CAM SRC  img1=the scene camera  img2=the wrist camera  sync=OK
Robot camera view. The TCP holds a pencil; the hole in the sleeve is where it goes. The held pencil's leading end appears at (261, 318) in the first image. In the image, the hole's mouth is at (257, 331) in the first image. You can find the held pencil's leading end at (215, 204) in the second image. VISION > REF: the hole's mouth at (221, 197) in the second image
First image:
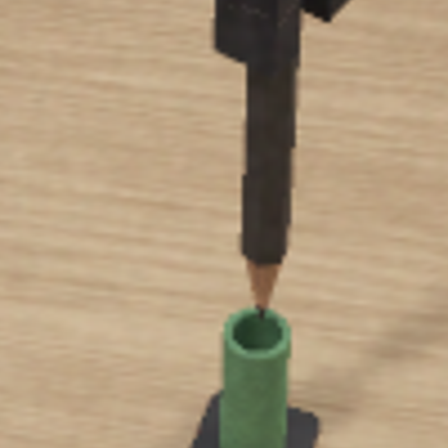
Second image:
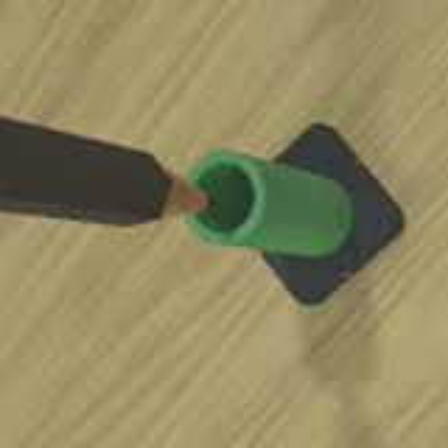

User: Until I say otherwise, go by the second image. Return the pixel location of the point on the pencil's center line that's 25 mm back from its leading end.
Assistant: (130, 188)
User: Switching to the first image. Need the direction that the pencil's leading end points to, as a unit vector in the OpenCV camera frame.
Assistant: [0.05, 0.70, 0.71]
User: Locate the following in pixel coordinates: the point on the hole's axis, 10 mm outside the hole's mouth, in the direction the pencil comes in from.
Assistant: (258, 302)
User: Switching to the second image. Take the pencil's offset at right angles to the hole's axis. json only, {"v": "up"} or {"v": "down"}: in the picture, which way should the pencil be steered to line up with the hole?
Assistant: {"v": "up"}
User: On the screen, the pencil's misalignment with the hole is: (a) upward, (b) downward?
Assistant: (b) downward
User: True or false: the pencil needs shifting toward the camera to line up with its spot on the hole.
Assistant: False
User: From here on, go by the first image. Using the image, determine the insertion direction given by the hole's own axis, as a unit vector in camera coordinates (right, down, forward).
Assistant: [0.06, 0.70, 0.71]
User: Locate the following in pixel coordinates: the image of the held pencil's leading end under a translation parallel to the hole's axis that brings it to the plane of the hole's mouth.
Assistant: (260, 327)
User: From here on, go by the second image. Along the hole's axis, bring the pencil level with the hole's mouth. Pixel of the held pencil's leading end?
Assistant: (224, 205)
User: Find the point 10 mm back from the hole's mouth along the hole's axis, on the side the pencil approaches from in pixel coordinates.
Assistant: (190, 191)
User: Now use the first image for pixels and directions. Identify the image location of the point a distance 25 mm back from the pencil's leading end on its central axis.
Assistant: (264, 242)
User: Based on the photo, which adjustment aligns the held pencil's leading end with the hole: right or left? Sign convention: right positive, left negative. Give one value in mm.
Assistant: -1
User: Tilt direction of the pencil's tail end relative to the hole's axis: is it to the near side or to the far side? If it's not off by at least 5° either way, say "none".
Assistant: none
